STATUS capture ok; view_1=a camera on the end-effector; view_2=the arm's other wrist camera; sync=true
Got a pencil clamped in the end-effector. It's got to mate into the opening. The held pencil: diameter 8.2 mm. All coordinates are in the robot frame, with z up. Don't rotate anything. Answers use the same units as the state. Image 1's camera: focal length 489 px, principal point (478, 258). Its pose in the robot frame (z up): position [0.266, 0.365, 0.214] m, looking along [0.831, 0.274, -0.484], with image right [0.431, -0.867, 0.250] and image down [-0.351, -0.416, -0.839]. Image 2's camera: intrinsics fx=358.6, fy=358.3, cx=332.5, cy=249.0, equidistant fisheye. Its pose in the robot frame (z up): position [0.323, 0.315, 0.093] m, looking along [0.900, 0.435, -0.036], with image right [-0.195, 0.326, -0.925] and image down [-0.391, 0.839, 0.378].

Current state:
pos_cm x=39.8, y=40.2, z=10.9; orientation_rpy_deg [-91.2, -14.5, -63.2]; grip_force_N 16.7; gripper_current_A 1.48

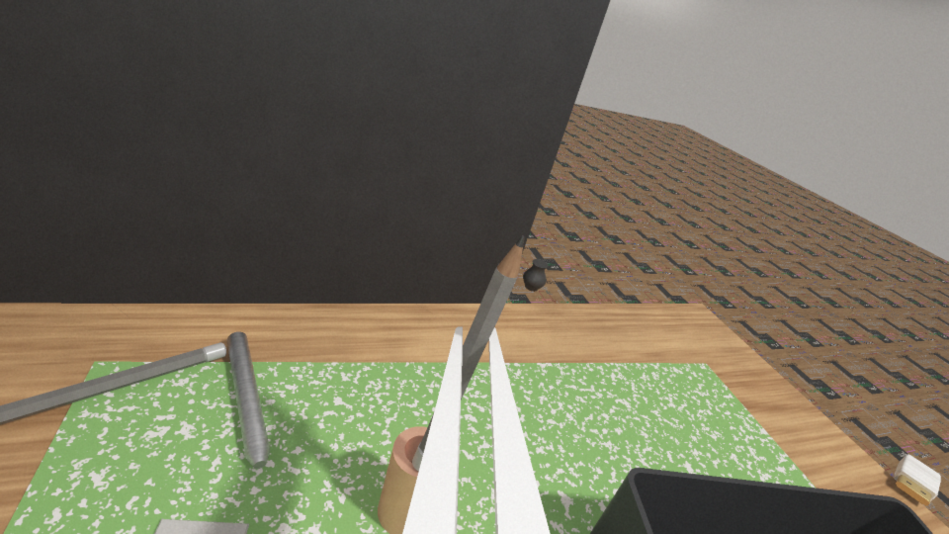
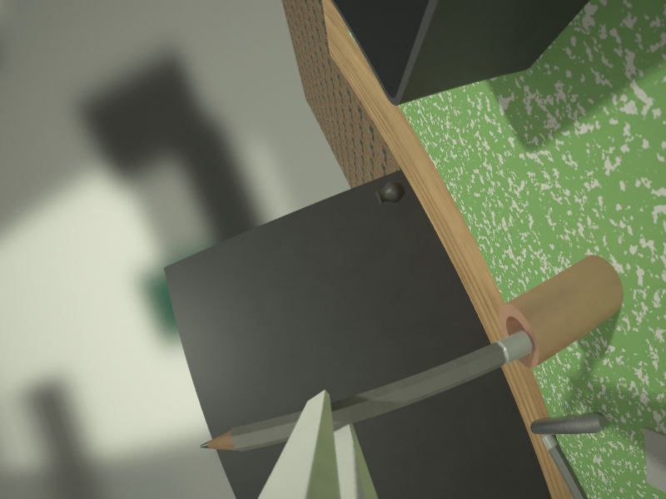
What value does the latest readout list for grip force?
16.7 N
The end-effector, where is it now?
x=39.8, y=40.2, z=10.9
